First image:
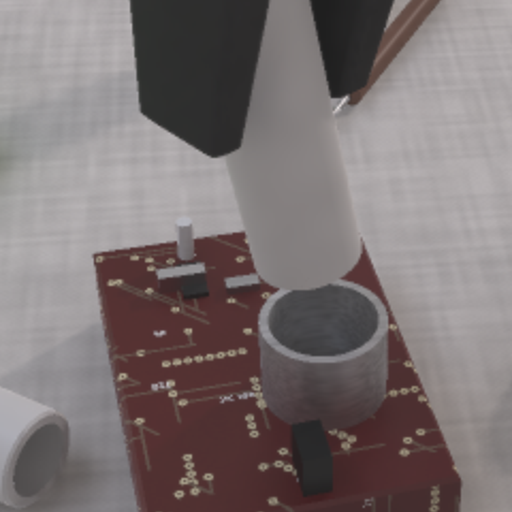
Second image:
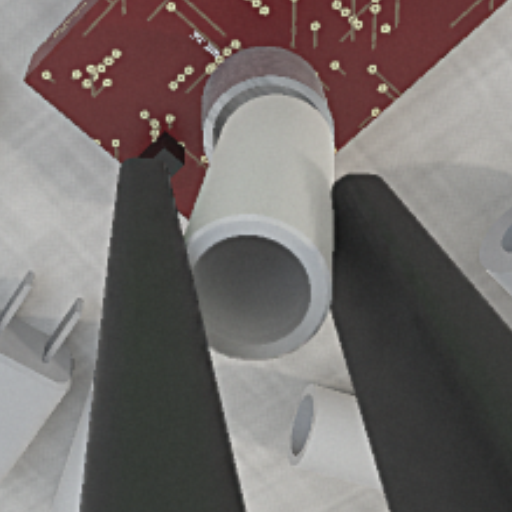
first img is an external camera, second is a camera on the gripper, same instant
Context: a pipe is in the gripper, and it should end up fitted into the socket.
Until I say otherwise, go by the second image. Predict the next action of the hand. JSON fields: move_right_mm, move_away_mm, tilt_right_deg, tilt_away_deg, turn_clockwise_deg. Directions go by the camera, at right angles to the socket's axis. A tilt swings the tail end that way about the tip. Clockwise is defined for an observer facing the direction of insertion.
{"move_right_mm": -0.9, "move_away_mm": 3.1, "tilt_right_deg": 6, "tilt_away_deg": 8, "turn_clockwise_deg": 0}
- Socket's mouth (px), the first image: (323, 319)
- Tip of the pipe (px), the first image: (308, 253)
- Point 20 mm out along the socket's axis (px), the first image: (322, 230)
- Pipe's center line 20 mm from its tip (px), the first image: (285, 163)
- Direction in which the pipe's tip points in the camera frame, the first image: [0.13, 0.74, 0.66]
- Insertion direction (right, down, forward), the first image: [-0.03, 0.77, 0.63]
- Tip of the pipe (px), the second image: (275, 149)
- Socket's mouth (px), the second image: (268, 136)
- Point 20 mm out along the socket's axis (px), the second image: (276, 183)
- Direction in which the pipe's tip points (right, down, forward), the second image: [0.23, -0.31, 0.92]
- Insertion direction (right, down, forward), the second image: [0.10, -0.43, 0.90]
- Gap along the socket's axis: 14 mm
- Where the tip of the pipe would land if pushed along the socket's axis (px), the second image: (270, 119)
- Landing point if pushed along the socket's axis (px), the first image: (309, 312)
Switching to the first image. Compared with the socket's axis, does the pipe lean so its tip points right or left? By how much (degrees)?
10° right
